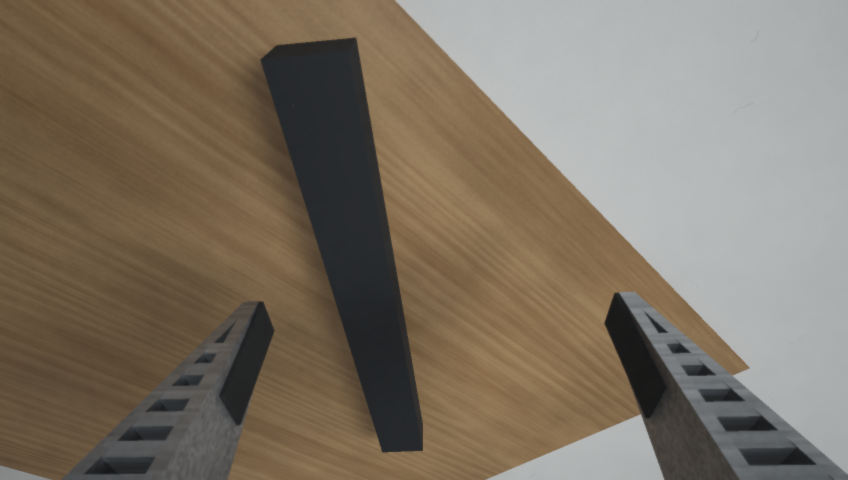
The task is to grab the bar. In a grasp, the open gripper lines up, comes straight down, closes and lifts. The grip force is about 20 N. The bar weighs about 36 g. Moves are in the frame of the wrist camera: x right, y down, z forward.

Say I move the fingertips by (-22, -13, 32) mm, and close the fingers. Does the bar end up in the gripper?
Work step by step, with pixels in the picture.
Open fingertips: (235, 253) and (488, 246)
Their height above the table: 7 mm
Way in: clear.
The fingers overlap it by 5 mm from their tips.
Width at the pads: 18 mm
Once gripped, the pads press on it head-on.
Weight: about 36 g
Center of mass: (373, 313), 29 mm horizontally from the middle of where it's gripped
The pads can hold that.
Answer: Yes.
